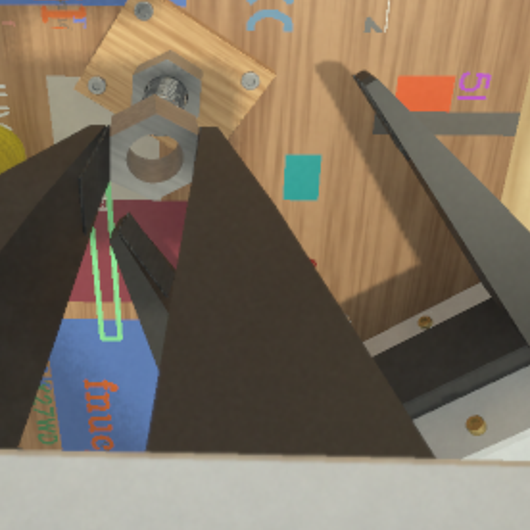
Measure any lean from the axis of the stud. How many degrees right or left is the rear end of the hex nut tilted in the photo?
11° right.
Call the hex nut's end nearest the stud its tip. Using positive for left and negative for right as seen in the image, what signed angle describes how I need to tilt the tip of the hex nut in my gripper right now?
-11°
